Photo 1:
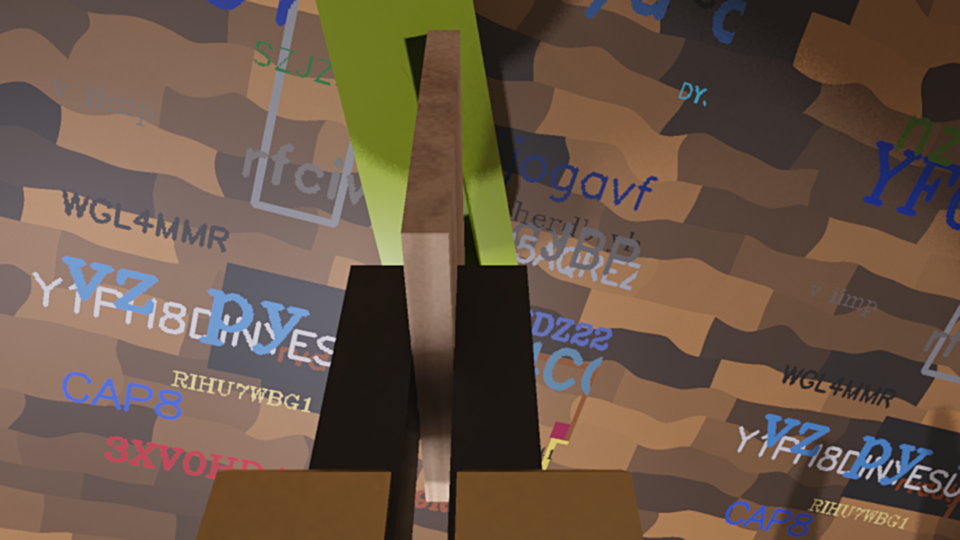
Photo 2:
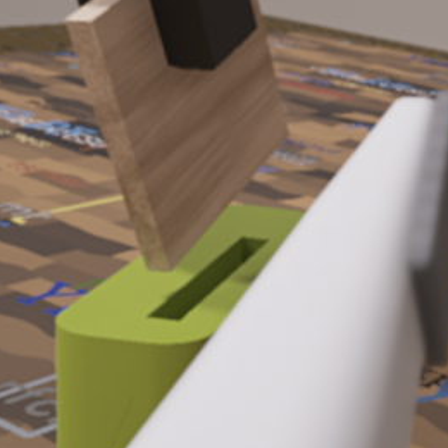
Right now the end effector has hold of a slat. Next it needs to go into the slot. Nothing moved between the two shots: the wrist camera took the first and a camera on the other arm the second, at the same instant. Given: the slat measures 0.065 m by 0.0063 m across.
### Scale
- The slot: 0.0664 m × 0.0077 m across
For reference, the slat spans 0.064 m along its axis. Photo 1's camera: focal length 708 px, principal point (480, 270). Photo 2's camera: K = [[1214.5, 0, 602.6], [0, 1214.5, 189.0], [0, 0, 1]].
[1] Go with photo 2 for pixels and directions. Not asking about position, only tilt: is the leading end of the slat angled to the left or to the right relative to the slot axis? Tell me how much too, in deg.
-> Right, 14°

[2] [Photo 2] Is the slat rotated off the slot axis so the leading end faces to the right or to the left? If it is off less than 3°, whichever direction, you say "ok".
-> Right

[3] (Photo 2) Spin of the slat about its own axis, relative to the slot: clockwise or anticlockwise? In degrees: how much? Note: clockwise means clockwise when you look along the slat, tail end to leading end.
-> Clockwise, 9°

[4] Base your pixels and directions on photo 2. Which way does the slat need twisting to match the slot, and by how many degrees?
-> Counterclockwise, 9°

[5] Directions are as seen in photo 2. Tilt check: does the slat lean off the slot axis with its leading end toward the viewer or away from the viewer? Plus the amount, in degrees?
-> Away, 15°

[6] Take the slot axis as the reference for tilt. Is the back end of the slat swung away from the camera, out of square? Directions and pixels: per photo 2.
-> No

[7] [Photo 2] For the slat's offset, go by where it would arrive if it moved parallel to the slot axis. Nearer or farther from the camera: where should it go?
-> nearer

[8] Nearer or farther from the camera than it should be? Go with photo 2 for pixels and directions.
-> farther

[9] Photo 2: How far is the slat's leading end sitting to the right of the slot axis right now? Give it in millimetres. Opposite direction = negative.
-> +2

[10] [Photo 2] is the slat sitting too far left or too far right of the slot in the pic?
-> too far right
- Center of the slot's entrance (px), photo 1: (447, 170)
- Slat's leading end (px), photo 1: (448, 168)
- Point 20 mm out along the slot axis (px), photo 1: (452, 191)
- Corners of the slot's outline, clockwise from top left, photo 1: (404, 38), (436, 32), (485, 284), (457, 289)
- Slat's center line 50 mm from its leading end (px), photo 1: (439, 328)
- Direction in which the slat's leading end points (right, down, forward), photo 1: [0.00, -0.66, 0.75]
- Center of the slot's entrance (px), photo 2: (214, 274)
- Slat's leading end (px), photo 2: (224, 197)
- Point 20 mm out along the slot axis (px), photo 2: (216, 198)
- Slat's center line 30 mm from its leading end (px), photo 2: (195, 93)
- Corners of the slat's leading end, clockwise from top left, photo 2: (268, 133), (289, 135), (171, 273), (147, 271)
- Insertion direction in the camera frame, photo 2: [-0.11, 0.96, 0.25]
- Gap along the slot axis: 19 mm
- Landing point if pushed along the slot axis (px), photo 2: (222, 268)
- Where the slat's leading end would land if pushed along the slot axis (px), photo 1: (444, 150)

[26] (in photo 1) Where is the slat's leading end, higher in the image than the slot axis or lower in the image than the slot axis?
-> Higher

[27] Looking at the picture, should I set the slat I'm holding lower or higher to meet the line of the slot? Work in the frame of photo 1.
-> lower
